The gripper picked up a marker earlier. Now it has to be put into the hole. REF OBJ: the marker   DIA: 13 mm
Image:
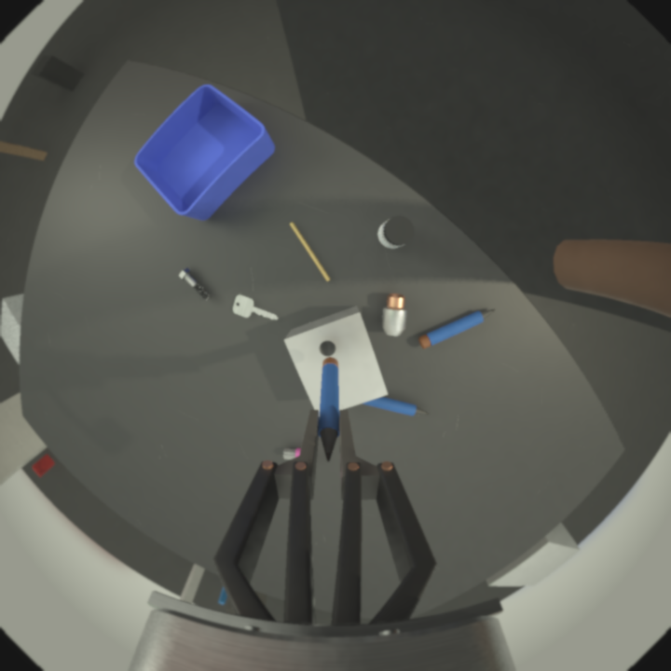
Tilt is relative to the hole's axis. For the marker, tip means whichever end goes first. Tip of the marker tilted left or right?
Left
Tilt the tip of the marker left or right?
Right
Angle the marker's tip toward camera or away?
away
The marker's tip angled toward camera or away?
toward
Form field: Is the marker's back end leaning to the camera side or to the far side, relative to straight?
The back end leans 15.4° to the far side.
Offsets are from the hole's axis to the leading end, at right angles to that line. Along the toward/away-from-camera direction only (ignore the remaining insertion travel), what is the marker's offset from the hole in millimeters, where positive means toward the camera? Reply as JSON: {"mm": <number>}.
{"mm": -4.4}
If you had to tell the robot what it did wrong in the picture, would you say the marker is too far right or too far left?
I'd say it's too far right.
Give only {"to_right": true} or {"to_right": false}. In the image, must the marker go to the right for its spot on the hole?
{"to_right": false}
